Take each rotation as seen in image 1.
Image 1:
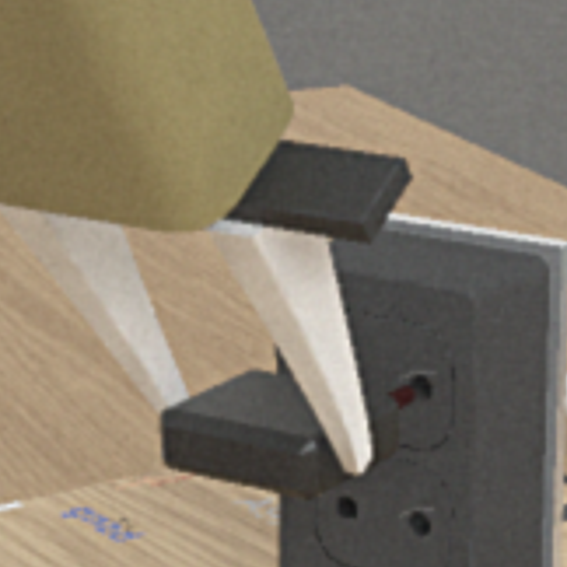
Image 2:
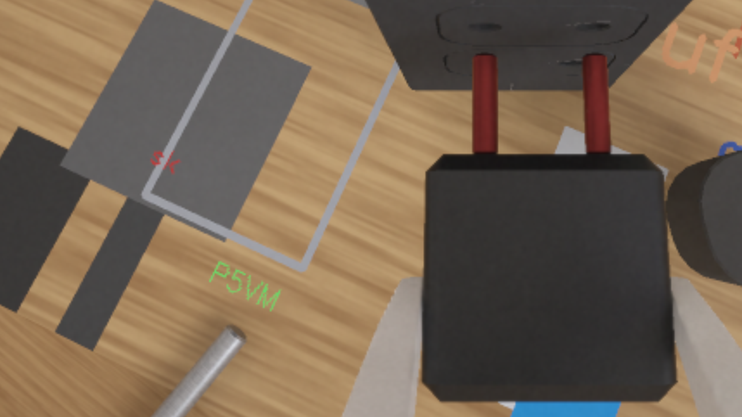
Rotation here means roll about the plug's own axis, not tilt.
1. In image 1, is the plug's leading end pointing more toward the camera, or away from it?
away
